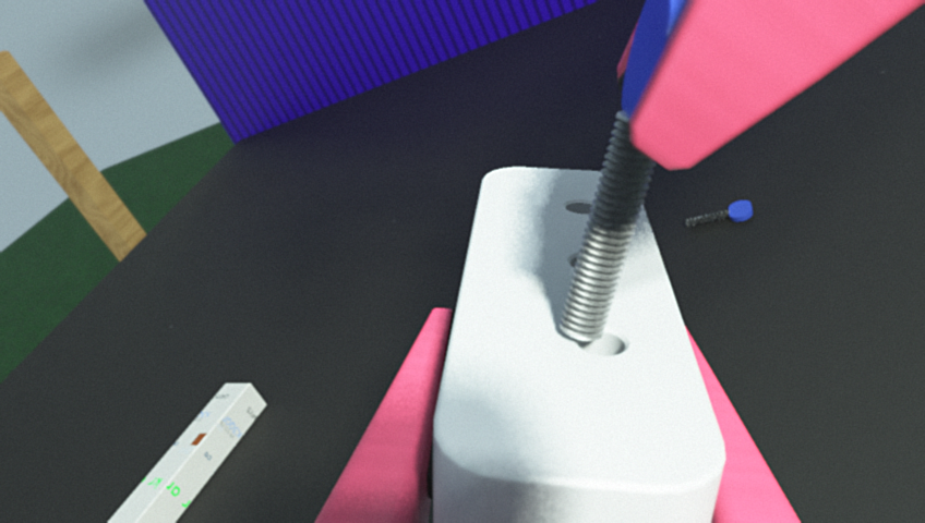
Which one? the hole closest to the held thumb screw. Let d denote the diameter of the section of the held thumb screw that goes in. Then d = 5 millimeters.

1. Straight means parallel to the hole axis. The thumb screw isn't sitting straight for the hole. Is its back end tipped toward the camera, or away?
Away

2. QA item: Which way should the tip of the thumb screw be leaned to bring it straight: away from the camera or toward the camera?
The tip should be leaned 3° away from the camera.

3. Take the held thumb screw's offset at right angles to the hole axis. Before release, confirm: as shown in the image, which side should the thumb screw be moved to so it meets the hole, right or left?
Right

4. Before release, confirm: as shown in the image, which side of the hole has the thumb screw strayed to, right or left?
Left

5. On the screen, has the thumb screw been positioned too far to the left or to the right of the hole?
It has been positioned too far to the left.

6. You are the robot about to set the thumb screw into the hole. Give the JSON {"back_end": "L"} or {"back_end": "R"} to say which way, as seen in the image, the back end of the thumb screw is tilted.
{"back_end": "R"}

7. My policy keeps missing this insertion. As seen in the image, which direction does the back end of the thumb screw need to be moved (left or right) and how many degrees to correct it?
Left, 9 degrees

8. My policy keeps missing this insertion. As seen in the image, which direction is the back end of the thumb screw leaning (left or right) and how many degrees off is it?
Right, 9 degrees
